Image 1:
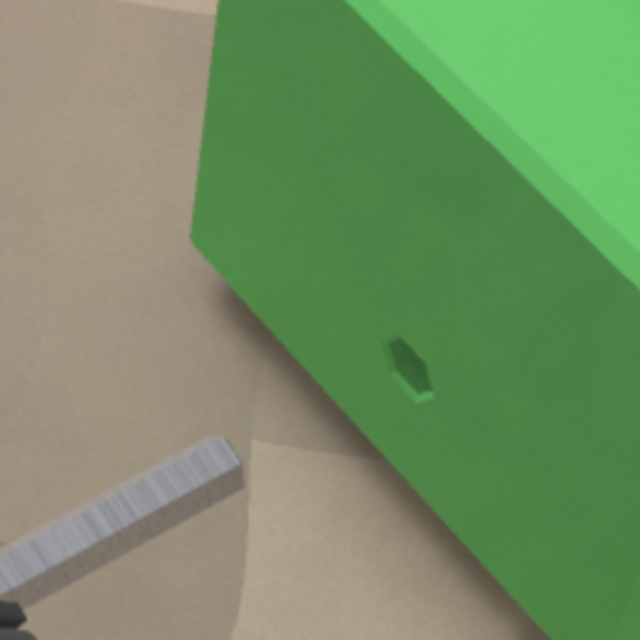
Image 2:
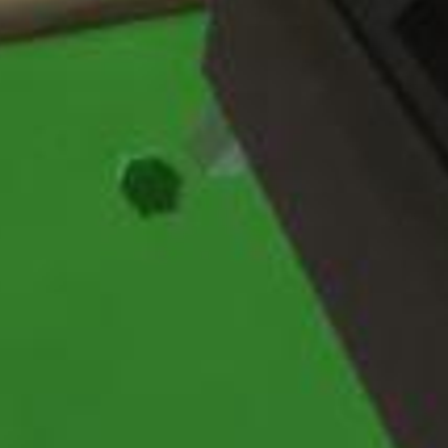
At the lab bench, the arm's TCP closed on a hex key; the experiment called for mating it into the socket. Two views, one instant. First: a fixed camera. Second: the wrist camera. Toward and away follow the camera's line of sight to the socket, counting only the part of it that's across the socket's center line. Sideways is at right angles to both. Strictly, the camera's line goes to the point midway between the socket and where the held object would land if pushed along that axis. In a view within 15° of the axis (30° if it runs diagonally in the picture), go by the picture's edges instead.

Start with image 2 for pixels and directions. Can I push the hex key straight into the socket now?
No. Swing the hex key's rear end 3° left, pivoting on its leading end. Turn it 9° counterclockwise, as seen from its rear end. Move the hex key 1 mm left and 4 mm up in the image. Then slide it straight in.
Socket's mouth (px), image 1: (407, 368)
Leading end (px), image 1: (229, 460)
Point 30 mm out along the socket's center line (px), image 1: (181, 512)
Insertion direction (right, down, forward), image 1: [0.81, -0.42, 0.42]
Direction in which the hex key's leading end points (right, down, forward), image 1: [0.83, -0.37, 0.41]
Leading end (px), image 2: (214, 148)
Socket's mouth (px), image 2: (151, 183)
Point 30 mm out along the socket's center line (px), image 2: (212, 85)
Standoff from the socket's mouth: 24 mm
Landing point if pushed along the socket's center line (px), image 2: (165, 222)
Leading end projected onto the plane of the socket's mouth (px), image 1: (412, 345)
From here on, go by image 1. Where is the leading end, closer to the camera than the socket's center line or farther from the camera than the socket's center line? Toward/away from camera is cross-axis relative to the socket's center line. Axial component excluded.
Closer
